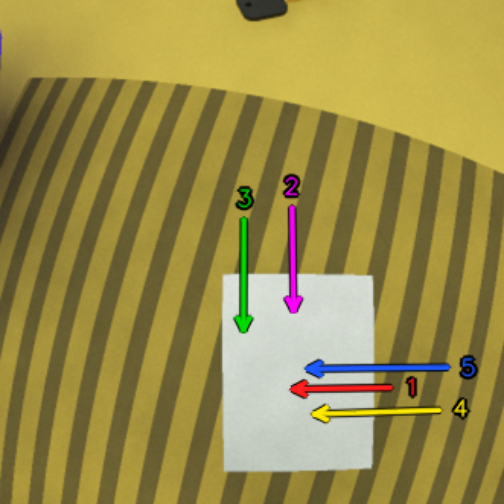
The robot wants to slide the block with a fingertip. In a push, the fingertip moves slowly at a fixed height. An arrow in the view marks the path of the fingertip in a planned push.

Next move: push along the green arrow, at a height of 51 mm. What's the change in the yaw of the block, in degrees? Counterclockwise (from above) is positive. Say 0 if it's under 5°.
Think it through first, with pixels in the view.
The push goes from (243, 219) to (243, 330).
In the view, it goes mostly down.
The center of mass is at (291, 369). Projected to the push's height, it's at (297, 372).
The push's line passes left of the center of mass.
Pushing down, left of the center of mass, turns it counterclockwise.
Answer: 11
